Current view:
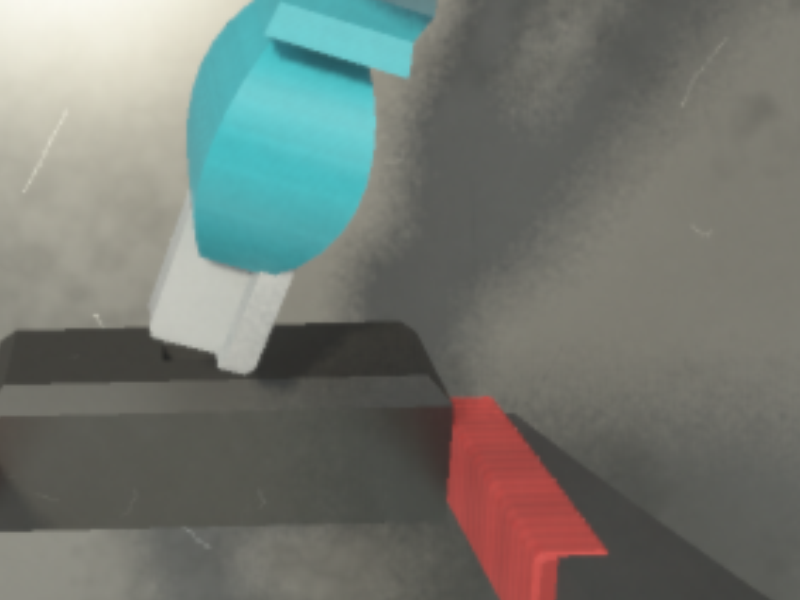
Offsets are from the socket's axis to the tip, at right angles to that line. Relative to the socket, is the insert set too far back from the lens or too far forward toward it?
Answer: Too far forward toward the lens, 18 mm.
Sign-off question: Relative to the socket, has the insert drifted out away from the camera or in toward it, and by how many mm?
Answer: In toward the camera, 18 mm
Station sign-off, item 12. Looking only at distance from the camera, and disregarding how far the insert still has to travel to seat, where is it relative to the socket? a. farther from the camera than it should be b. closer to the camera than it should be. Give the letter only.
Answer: b
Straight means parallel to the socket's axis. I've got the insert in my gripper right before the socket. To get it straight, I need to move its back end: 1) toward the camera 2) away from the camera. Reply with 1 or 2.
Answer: 2
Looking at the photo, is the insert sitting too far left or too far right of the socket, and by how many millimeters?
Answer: Too far left, 1 mm
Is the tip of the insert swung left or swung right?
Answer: It's swung left.
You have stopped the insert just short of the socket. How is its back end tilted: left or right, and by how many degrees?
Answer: Right, 19°
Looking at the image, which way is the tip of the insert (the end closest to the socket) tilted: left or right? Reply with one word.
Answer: left
